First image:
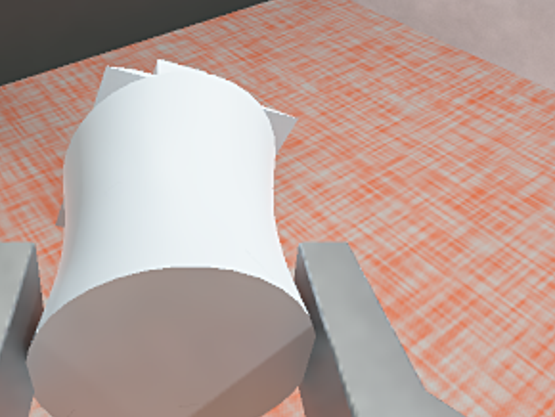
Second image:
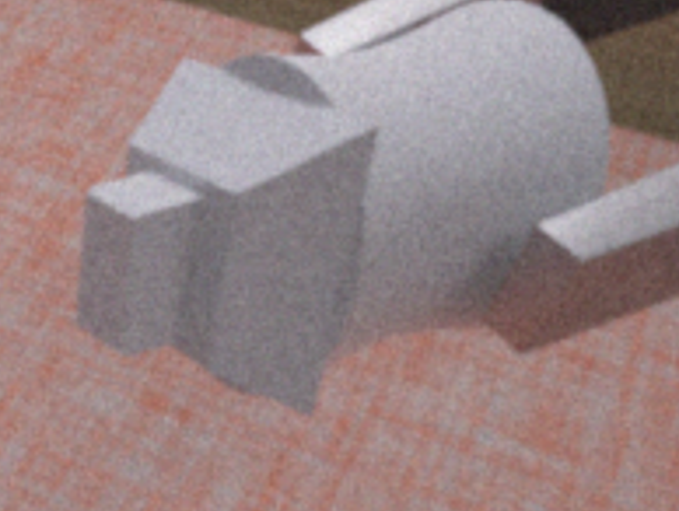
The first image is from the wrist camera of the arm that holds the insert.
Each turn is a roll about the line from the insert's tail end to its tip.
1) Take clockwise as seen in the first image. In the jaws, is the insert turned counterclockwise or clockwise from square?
clockwise
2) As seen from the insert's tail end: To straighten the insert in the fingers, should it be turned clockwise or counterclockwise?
counterclockwise
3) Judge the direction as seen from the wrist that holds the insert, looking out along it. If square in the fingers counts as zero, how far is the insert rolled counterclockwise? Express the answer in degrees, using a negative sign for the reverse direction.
-18.5
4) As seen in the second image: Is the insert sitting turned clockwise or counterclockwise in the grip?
counterclockwise
